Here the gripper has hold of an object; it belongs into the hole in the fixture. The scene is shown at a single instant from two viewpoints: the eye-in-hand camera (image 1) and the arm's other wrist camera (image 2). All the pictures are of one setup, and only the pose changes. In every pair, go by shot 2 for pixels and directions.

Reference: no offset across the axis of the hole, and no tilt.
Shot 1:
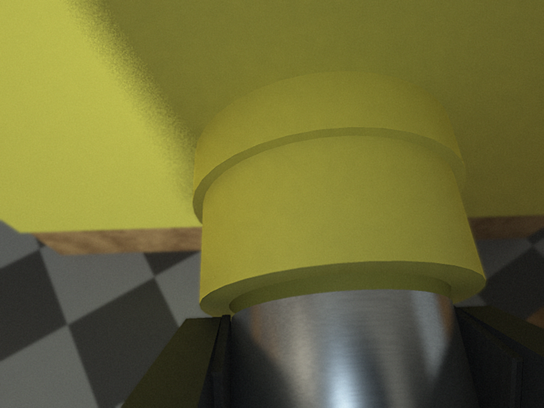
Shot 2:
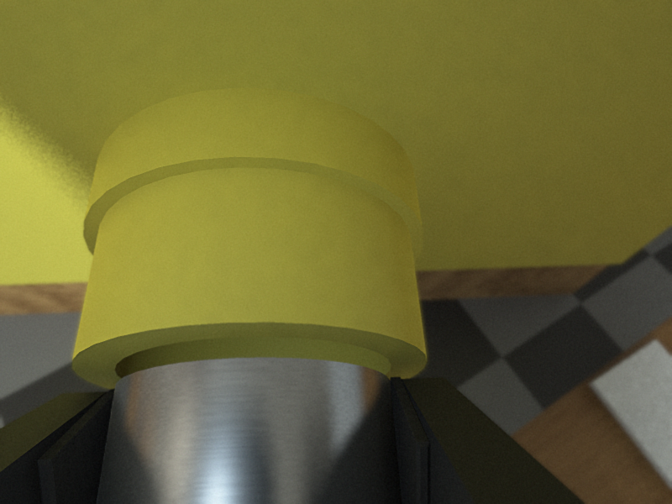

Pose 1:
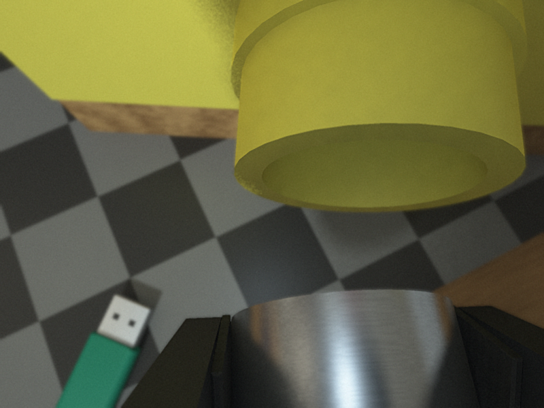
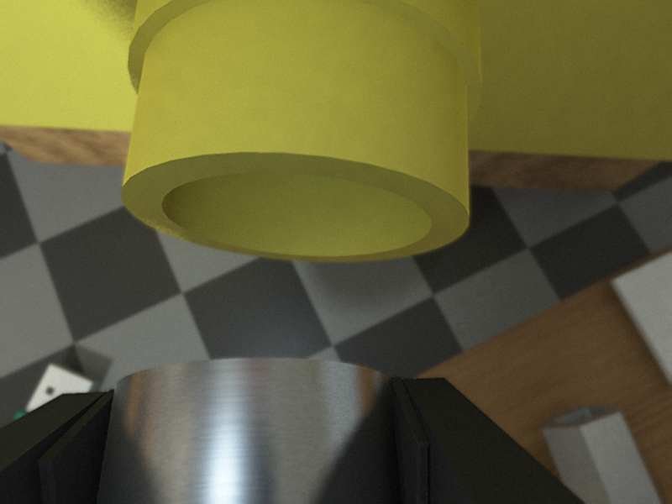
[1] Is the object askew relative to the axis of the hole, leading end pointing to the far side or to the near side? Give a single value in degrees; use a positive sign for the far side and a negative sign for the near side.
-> +13.2

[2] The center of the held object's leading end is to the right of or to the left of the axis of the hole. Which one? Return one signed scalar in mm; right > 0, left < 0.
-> -4

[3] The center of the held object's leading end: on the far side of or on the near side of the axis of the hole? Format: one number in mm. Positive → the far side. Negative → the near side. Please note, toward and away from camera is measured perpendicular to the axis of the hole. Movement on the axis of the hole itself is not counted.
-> +4

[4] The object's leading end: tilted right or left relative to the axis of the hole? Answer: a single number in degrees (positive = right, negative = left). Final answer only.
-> -3.9
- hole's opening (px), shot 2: (298, 225)

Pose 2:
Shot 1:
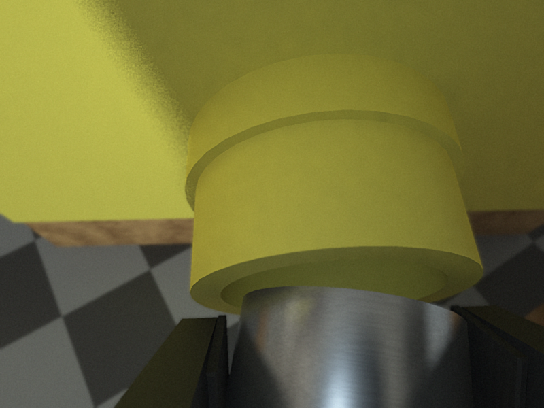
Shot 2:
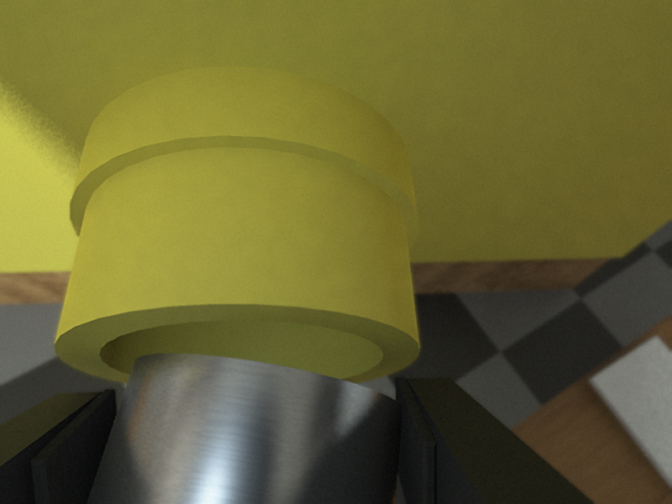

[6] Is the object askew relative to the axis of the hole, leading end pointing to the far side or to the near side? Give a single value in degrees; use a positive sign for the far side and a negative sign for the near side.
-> -1.9

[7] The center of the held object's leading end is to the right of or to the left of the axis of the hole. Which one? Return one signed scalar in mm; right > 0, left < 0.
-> +3

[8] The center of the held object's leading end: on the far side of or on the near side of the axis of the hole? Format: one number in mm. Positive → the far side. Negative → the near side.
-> +2

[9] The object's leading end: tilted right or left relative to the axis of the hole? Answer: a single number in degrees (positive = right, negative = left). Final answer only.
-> +10.2
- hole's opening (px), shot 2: (247, 363)

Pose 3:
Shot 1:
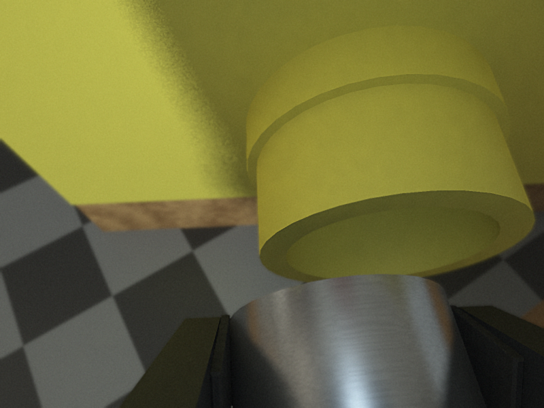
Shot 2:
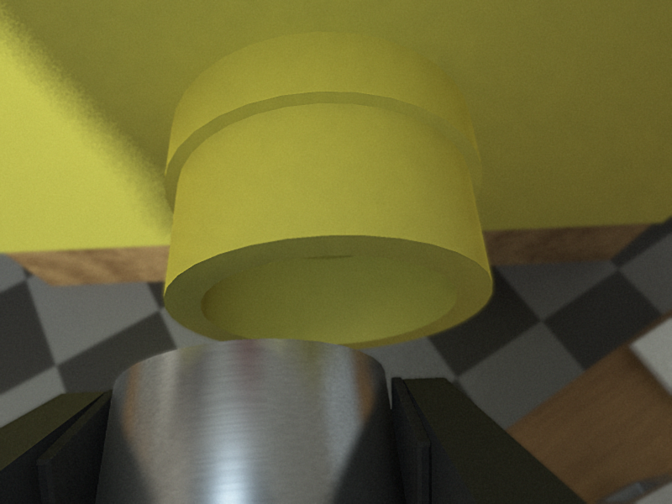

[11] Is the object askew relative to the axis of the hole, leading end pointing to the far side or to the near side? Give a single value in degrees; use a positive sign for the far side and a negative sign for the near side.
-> +6.2

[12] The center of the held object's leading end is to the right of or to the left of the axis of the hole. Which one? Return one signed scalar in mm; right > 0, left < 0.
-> -11

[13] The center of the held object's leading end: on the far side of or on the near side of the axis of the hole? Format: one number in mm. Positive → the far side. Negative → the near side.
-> +2

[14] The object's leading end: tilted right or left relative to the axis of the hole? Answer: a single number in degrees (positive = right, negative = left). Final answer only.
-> -2.5
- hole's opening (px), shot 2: (329, 310)

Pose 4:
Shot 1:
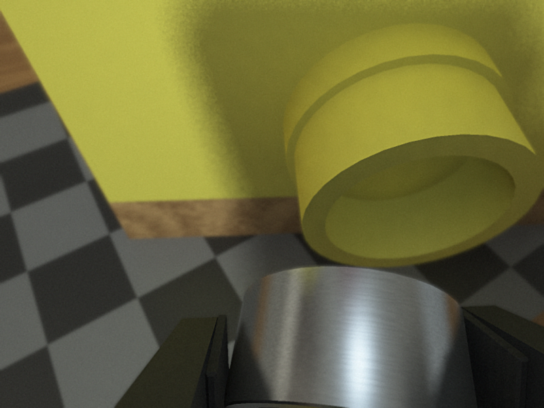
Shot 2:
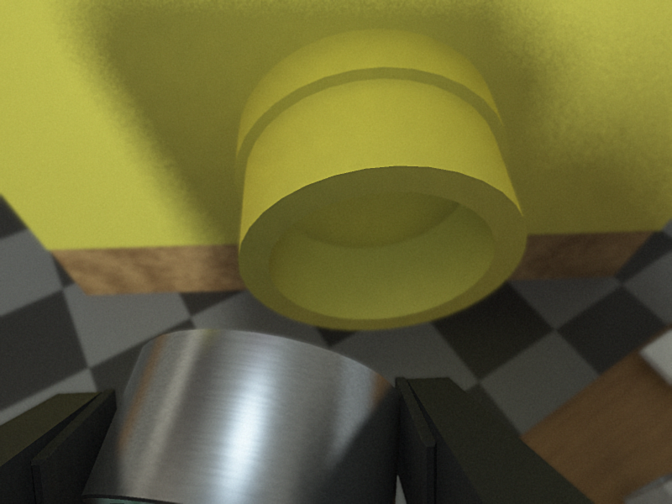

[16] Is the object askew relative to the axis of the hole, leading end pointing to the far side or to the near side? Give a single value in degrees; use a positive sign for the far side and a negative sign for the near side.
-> +0.5

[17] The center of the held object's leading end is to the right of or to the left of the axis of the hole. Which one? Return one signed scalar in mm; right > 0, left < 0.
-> -18

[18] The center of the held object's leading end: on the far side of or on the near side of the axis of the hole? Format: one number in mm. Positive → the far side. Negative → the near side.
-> -1

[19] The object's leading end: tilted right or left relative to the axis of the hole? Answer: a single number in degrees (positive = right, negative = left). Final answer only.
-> +11.0
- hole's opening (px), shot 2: (380, 267)

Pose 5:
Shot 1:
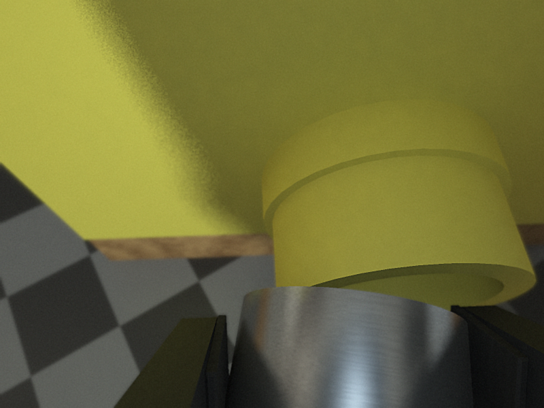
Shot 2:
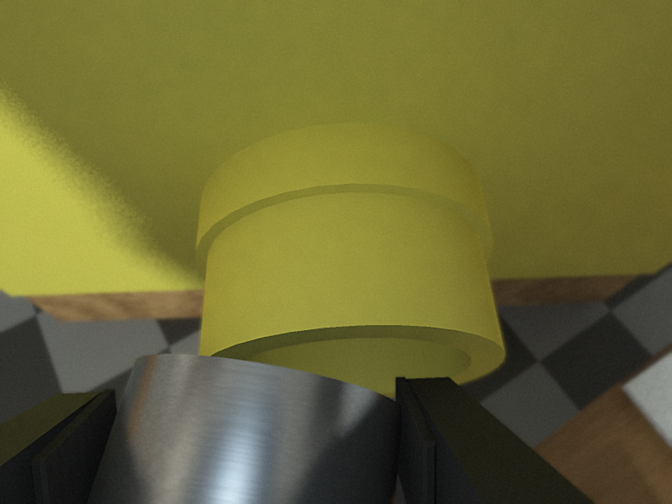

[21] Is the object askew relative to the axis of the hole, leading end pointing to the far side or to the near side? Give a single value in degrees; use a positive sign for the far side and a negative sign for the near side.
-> -2.3

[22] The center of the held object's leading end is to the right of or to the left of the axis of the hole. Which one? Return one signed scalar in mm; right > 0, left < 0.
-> -12

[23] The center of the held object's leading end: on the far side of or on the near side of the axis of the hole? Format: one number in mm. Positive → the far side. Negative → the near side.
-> -8

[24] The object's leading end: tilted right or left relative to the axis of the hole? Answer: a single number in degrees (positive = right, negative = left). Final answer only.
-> +11.2
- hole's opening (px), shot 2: (350, 373)
